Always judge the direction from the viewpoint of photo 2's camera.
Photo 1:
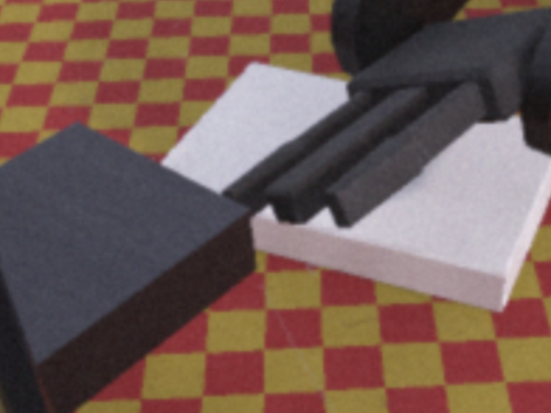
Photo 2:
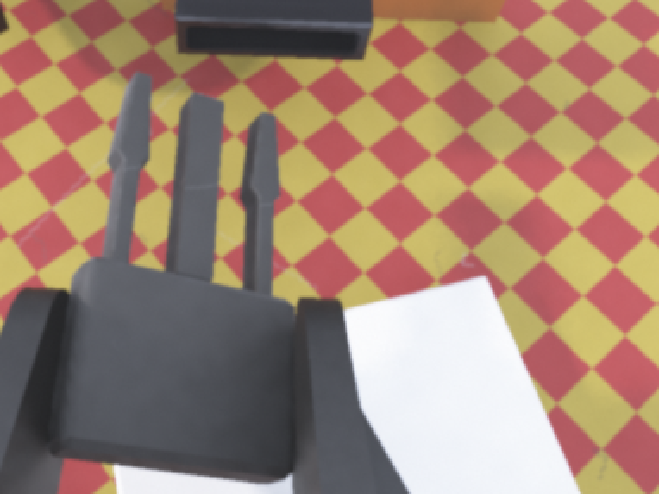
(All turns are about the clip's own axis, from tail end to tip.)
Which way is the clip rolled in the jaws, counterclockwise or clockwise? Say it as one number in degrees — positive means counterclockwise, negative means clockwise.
-25
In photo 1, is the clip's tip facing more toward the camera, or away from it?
toward
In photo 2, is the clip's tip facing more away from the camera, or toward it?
away
